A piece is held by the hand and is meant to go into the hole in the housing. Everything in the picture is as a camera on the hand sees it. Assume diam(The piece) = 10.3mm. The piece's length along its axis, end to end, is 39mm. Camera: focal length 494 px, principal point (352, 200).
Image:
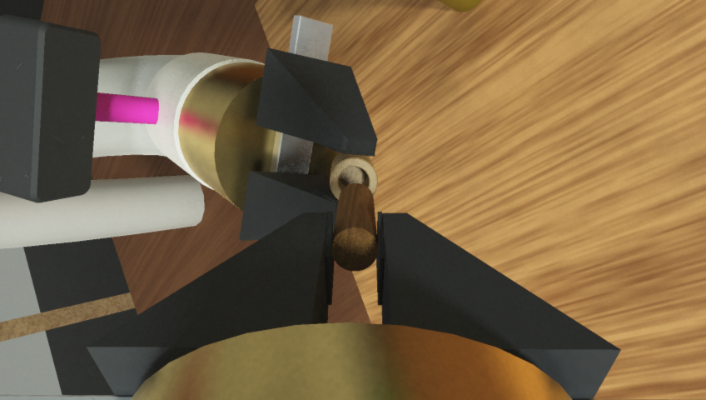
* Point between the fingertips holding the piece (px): (355, 235)
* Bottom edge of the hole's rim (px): (353, 197)
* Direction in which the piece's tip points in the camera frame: [0.01, -0.28, 0.96]
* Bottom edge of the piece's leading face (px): (356, 216)
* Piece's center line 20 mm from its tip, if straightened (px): (358, 217)
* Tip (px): (356, 200)
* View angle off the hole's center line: 11°
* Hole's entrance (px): (353, 181)

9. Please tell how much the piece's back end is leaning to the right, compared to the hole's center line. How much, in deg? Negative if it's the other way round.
-2

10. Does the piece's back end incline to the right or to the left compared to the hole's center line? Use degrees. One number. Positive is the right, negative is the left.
-2
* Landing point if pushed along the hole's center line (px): (353, 182)

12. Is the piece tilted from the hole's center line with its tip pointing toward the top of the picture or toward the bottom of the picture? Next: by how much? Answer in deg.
3° up
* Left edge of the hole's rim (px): (338, 182)
